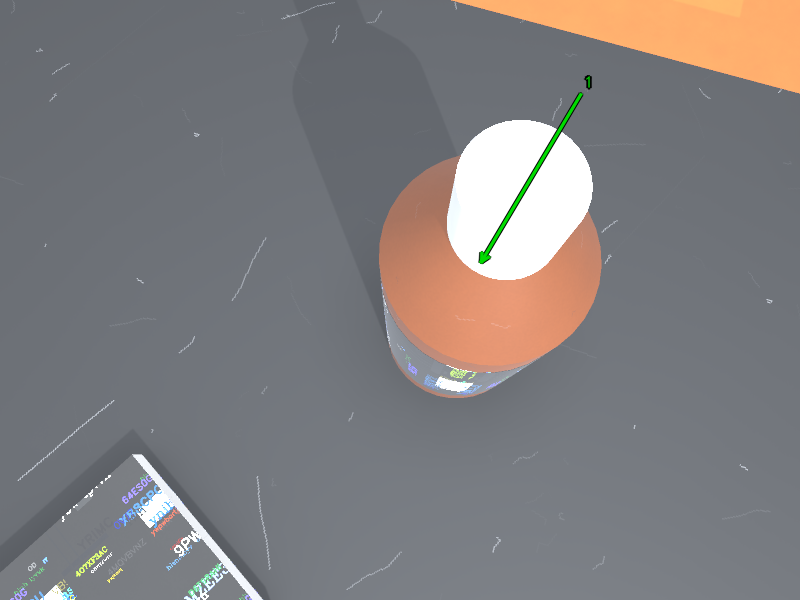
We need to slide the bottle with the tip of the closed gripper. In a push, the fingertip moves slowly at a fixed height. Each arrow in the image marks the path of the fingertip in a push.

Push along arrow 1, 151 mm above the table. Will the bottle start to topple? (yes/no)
yes

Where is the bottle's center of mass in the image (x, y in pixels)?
(471, 294)
